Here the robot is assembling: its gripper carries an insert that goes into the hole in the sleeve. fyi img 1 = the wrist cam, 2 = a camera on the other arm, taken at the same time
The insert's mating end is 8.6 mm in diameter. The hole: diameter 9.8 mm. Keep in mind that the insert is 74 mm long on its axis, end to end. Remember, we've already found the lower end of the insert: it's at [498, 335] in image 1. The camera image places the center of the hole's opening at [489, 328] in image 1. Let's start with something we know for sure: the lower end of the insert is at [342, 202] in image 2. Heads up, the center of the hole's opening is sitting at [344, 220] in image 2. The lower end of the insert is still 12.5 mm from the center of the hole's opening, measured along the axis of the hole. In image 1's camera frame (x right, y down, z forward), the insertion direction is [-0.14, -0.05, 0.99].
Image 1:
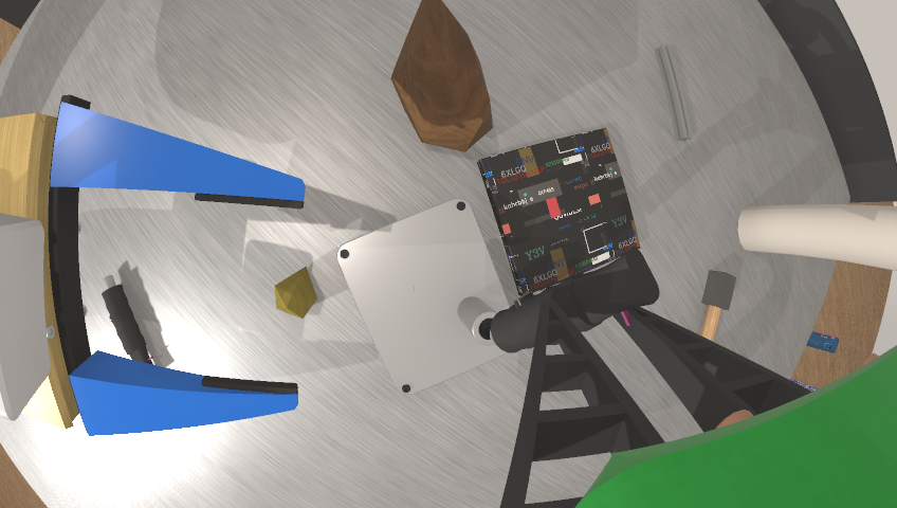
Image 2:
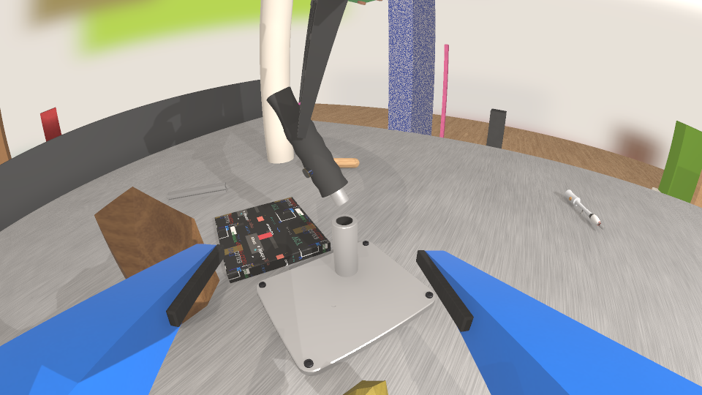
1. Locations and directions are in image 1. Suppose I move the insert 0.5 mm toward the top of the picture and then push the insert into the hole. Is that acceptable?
Not yet. That move goes the wrong way. Tilt the insert's back end 16 degrees to the left and 25 degrees toward the bottom of the picture, pivoting on its tip. Shift the insert 0.5 mm toward the bottom of the picture. Then push it straight in.
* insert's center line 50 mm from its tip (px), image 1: [582, 302]
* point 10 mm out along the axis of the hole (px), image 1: [495, 335]
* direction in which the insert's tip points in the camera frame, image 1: [-0.40, 0.38, 0.83]
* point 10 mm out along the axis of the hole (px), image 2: [343, 206]
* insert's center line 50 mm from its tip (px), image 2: [298, 128]
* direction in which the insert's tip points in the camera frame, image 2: [0.49, 0.84, 0.22]
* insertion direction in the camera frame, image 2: [0.02, 0.89, 0.46]
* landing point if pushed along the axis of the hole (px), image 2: [343, 220]
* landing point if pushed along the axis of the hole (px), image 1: [490, 327]

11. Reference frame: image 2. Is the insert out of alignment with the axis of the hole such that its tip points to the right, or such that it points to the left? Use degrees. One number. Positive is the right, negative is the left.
28

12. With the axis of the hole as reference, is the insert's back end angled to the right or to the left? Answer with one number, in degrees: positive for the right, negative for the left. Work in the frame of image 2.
-28
